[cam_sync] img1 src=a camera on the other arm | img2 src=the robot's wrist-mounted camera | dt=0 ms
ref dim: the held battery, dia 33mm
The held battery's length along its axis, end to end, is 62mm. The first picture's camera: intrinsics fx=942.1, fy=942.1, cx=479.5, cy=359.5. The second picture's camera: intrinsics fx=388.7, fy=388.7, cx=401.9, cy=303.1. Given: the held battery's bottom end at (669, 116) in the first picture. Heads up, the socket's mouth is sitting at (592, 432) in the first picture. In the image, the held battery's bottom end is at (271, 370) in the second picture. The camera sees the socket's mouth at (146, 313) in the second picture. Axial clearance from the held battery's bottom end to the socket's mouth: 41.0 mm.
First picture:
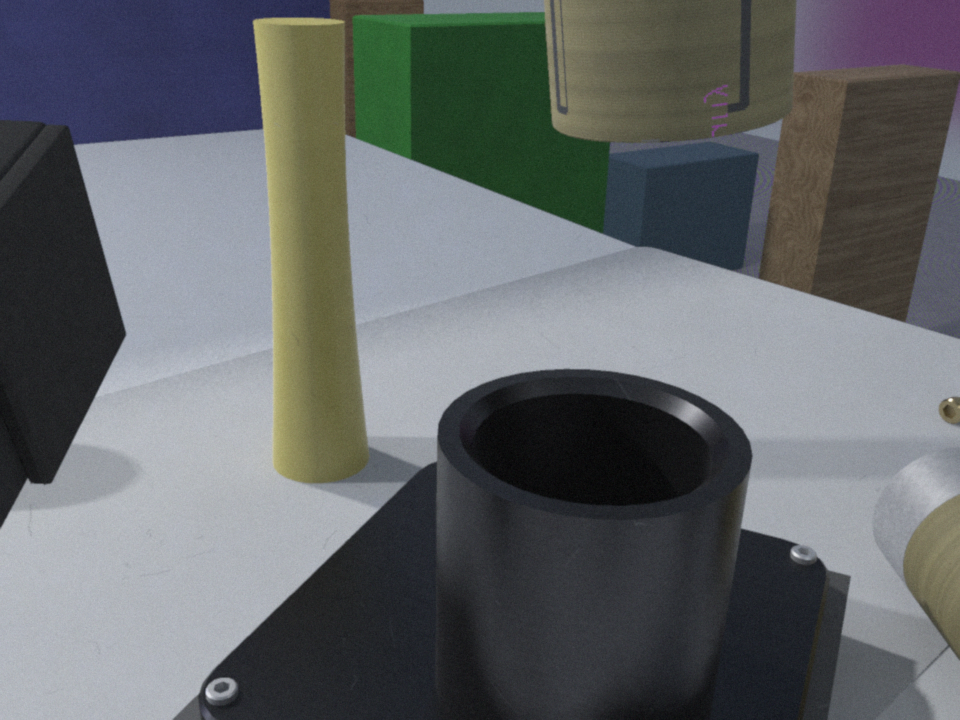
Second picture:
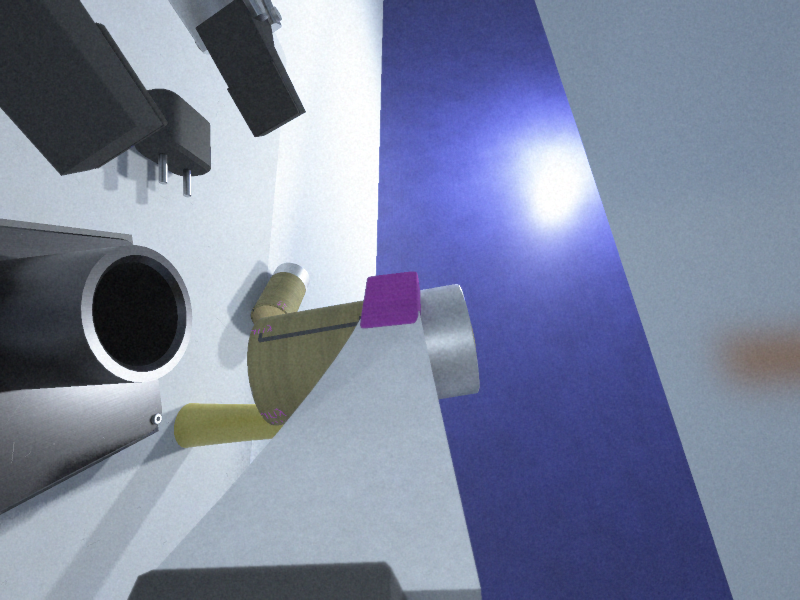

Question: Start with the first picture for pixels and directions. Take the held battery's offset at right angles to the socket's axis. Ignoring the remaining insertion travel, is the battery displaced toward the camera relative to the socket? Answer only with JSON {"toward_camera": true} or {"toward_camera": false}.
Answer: {"toward_camera": false}
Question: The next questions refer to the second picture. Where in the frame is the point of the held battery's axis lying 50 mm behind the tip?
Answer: (431, 343)
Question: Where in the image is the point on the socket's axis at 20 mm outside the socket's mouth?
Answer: (202, 308)
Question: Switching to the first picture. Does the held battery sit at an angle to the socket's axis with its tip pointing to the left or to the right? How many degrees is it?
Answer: Right, 6.9°
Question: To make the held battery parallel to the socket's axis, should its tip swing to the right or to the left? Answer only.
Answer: Left
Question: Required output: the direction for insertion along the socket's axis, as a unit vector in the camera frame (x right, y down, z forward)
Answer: [-0.02, 0.91, 0.40]
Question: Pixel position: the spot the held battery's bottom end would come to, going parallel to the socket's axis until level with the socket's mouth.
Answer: (642, 378)
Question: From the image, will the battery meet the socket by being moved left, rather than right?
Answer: Yes
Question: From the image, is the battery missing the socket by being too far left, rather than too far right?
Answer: No
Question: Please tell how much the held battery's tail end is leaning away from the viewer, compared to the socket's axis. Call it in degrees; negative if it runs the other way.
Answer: -2.9
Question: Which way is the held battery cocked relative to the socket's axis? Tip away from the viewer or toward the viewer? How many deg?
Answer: Away, 2.9°
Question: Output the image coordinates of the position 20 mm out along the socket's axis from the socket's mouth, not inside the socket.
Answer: (603, 299)
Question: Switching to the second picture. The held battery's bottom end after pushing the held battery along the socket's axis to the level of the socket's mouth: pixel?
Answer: (152, 378)
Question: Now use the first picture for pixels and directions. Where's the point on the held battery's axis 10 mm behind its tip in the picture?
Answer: (668, 42)
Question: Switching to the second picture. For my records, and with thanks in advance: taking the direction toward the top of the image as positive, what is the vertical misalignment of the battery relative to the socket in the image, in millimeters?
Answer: -21 mm
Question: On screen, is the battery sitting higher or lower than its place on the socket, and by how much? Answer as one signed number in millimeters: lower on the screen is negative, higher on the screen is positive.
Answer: -21 mm
